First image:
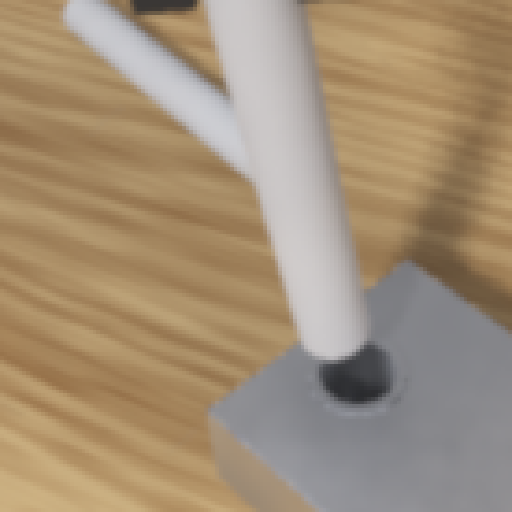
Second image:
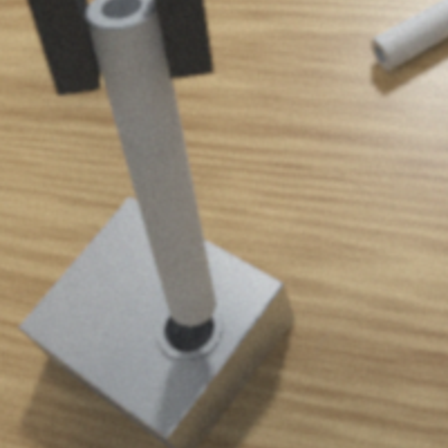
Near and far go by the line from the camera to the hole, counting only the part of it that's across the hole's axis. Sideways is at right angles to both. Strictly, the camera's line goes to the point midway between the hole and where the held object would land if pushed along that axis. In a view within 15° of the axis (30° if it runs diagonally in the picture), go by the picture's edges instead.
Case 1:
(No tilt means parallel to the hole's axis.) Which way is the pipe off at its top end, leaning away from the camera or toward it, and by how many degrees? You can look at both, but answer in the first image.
Toward the camera, 6°
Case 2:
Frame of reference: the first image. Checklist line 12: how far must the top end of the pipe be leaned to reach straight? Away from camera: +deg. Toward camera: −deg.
6°
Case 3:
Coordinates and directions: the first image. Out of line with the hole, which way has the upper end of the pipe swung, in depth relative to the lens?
Toward the lens
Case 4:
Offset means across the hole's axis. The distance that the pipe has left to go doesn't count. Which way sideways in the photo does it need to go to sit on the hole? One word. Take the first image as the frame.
right
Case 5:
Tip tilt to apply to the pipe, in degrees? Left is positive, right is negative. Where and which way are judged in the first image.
+7°
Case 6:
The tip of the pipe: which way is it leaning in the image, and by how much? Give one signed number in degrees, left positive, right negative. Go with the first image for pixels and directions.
-7°
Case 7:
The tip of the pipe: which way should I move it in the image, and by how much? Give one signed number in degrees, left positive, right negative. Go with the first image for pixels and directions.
7°
